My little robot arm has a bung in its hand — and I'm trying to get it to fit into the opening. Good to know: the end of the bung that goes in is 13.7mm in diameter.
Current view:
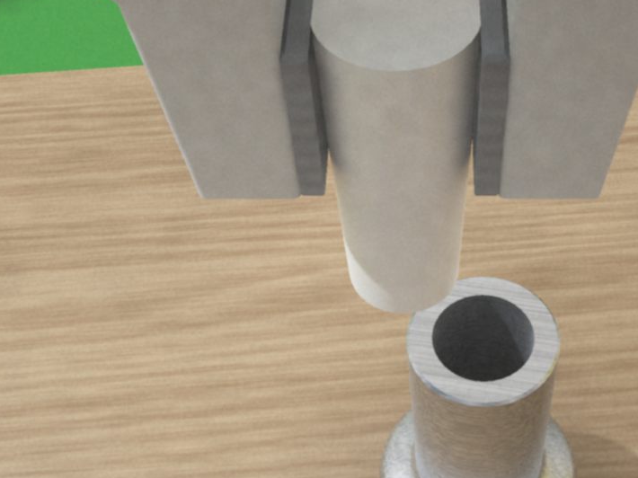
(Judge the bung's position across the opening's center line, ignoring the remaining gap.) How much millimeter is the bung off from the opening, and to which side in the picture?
10 mm to the left

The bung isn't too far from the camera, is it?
No, it isn't.

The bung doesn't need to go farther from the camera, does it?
Yes, it does.

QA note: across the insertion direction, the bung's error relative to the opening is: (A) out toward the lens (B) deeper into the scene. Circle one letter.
A
